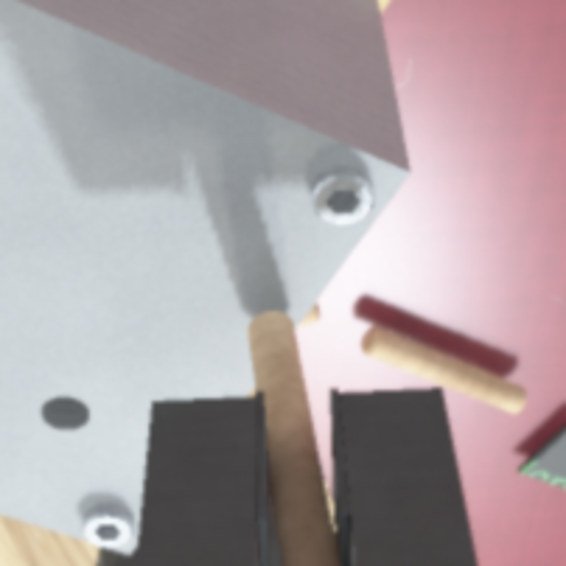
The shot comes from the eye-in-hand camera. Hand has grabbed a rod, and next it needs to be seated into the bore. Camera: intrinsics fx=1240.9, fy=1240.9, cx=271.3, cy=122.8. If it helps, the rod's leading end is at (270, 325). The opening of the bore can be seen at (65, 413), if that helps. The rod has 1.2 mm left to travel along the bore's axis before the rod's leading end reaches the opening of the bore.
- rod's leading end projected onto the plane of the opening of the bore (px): (270, 318)
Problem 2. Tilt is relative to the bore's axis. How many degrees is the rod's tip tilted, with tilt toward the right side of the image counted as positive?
-6°
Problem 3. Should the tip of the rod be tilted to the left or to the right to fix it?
The tip should be tilted to the right.
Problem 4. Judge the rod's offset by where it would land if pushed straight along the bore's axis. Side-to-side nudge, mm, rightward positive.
-24 mm
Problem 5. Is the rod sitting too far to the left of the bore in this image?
No
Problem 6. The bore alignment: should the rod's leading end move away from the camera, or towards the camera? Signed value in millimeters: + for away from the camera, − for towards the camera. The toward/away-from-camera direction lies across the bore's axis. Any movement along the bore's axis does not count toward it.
+18
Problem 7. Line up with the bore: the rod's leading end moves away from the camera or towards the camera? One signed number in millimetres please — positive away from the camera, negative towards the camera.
+18
